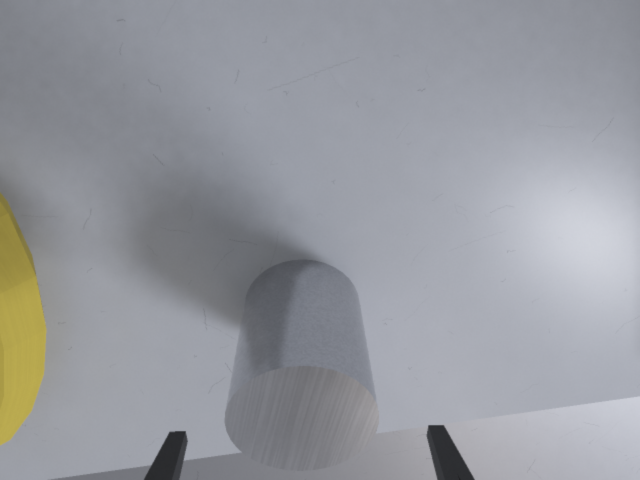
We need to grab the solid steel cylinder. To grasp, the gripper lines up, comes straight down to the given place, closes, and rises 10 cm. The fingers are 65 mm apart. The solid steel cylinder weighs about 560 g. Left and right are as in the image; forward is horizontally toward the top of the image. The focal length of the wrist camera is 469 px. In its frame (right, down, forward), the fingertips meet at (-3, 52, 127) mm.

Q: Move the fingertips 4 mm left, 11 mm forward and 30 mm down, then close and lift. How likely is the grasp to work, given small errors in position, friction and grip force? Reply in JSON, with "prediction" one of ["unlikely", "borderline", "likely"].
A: {"prediction": "borderline"}
